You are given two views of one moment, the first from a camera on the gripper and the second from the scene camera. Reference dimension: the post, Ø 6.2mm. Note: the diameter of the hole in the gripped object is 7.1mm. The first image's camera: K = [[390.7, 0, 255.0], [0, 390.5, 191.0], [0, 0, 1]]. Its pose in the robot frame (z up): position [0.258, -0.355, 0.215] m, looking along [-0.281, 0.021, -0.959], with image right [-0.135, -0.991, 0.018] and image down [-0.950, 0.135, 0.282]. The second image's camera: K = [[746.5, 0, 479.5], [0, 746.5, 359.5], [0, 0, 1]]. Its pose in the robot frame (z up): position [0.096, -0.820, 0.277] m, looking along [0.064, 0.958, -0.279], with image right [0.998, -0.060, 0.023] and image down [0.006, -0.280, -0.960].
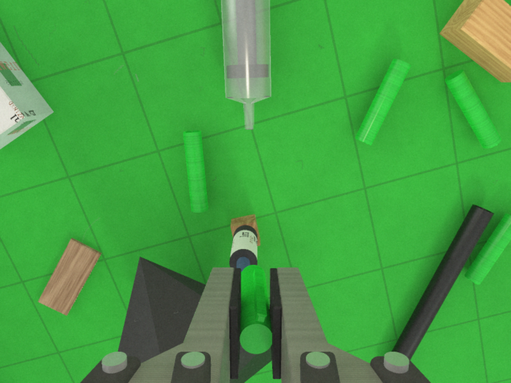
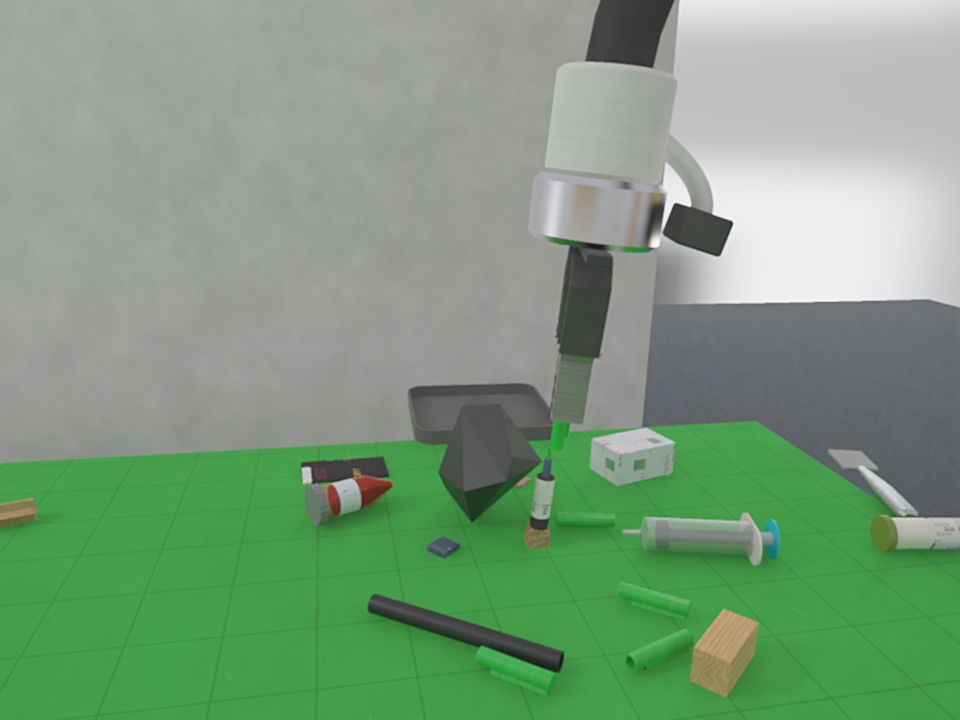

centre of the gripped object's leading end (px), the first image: (253, 275)
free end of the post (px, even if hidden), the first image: (241, 283)
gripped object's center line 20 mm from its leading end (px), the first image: (254, 299)
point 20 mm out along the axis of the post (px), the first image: (239, 308)
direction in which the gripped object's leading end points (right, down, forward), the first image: [-0.03, -0.20, 0.98]
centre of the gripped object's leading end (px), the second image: (556, 448)
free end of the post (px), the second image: (550, 447)
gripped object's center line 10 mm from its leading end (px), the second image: (558, 434)
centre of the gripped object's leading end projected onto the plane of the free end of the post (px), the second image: (556, 450)
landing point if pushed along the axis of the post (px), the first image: (253, 273)
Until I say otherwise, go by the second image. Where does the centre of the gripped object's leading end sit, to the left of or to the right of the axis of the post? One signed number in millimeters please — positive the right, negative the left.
+4.5
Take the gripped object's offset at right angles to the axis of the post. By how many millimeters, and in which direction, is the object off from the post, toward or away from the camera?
4.3 mm toward the camera
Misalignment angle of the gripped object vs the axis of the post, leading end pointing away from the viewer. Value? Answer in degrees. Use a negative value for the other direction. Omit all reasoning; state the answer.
+2
